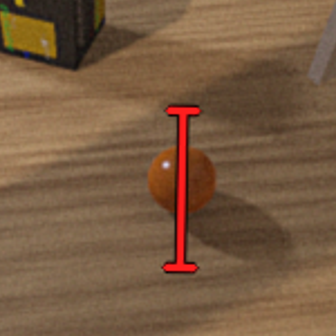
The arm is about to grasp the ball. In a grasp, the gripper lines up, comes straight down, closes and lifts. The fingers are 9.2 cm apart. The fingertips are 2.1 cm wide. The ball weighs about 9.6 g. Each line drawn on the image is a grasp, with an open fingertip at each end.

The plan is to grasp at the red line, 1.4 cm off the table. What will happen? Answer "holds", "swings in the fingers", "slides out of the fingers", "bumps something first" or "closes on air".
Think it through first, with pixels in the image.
Open fingertips: [180, 267] and [183, 110]
Way in: clear.
The fingers overlap it by 1.7 cm from their tips.
Width at the pads: 3.0 cm
Once gripped, the pads press on it head-on.
Weight: about 9.6 g
Center of mass: [181, 179], 0.1 cm horizontally from the middle of where it's gripped
The pads can hold that.
Answer: holds
